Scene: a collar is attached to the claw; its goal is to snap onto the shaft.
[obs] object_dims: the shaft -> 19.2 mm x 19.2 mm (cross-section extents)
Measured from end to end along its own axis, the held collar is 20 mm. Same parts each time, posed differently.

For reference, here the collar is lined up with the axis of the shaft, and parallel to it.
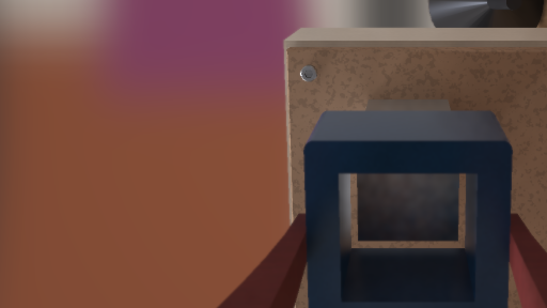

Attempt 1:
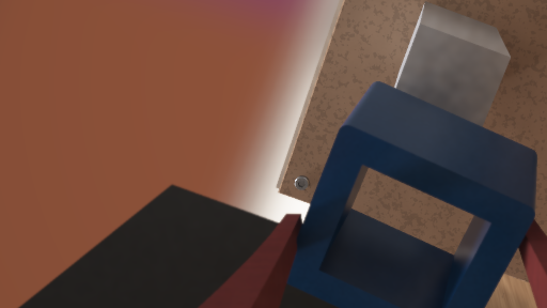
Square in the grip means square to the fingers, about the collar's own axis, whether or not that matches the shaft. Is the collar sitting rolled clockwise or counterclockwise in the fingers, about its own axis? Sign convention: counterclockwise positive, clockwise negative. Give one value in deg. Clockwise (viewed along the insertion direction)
-21.6
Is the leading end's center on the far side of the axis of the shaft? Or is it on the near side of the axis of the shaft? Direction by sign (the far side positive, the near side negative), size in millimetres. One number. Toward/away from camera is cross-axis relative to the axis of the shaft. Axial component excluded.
17
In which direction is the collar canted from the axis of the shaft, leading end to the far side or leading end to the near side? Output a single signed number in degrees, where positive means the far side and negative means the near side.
-6.7
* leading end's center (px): (423,186)
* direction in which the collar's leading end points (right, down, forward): [0.19, -0.33, 0.92]
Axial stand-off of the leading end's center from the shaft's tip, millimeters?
Hard to tell from nearly end-on: roughly 8 to 23 mm. A look from the side would help.

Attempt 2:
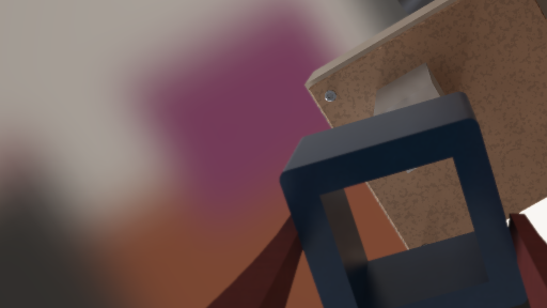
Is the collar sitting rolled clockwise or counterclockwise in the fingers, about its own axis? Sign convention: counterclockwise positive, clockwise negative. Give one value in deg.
16.6
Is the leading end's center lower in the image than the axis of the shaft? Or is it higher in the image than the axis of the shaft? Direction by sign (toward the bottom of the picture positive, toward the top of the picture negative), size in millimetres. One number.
-4
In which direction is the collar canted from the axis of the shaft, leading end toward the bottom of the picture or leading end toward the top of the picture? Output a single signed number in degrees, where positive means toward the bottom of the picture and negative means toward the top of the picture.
-0.6
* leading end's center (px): (406,194)
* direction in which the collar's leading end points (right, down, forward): [0.00, -0.19, 0.98]
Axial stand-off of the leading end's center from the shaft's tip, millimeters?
Hard to tell from nearly end-on: roughly 58 to 78 mm. A look from the side would help.

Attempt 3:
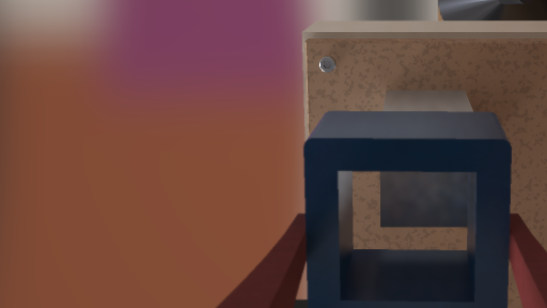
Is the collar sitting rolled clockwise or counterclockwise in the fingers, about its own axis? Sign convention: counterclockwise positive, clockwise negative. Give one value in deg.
0.0
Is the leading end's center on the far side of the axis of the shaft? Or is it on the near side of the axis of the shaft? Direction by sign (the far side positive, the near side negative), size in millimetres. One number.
2
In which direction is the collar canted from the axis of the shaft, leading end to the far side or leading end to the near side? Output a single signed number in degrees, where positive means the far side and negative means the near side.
1.2
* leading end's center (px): (410,195)
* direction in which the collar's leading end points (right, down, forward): [0.02, -0.17, 0.99]
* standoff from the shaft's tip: 3 mm

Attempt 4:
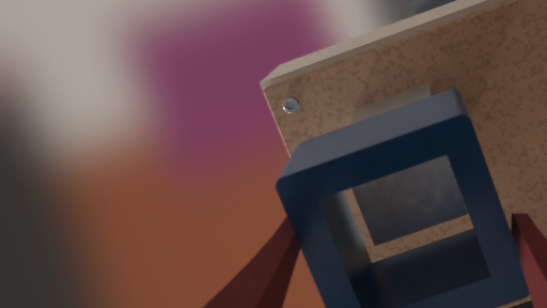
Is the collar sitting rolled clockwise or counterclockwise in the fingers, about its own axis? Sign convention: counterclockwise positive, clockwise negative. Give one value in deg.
20.0
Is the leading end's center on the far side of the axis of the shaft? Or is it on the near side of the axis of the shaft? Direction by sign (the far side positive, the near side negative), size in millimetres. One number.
1
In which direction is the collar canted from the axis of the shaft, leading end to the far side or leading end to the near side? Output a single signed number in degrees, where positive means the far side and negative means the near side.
0.0
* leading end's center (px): (405,194)
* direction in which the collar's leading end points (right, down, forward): [0.00, -0.19, 0.98]
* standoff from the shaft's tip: 2 mm

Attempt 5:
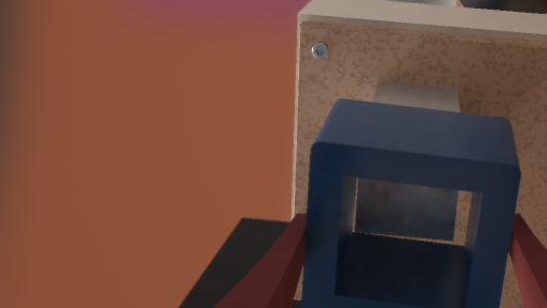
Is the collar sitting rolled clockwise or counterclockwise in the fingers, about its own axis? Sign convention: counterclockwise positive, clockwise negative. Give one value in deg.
-5.7
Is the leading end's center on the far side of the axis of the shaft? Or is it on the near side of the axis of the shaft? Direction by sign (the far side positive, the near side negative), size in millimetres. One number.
-1
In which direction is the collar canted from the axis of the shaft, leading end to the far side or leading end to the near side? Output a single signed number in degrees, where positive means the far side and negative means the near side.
-1.3
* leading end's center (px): (413,188)
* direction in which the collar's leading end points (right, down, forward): [0.07, -0.30, 0.95]
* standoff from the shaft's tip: 1 mm

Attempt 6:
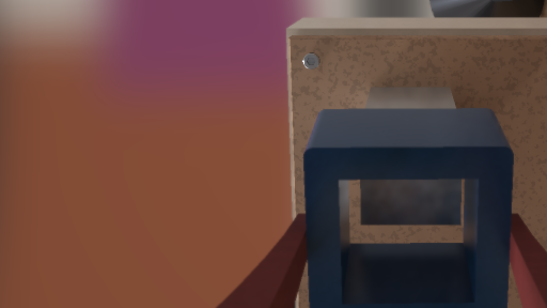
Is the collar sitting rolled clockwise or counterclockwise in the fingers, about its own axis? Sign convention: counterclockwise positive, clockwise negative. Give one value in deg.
0.0
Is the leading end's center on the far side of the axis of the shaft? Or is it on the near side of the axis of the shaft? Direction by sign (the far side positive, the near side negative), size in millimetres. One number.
2
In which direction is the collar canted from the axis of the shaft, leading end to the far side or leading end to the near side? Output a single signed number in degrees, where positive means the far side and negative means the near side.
-3.9
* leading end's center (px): (406,190)
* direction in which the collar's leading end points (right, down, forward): [-0.02, -0.25, 0.97]
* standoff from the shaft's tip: 1 mm

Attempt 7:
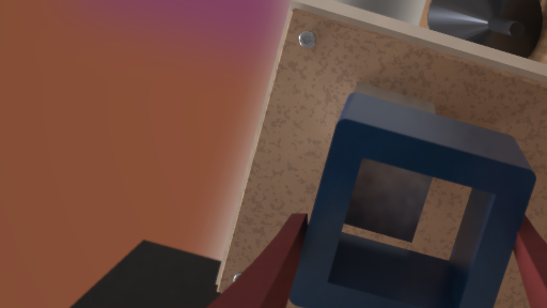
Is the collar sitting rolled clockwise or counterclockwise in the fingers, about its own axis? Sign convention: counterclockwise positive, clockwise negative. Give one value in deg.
-16.0
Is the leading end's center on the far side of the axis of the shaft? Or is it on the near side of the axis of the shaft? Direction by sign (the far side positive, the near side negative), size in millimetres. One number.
2
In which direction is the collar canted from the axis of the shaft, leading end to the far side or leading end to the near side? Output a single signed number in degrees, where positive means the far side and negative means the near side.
0.0
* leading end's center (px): (410,194)
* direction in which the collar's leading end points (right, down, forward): [0.00, -0.19, 0.98]
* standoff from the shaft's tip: 0 mm
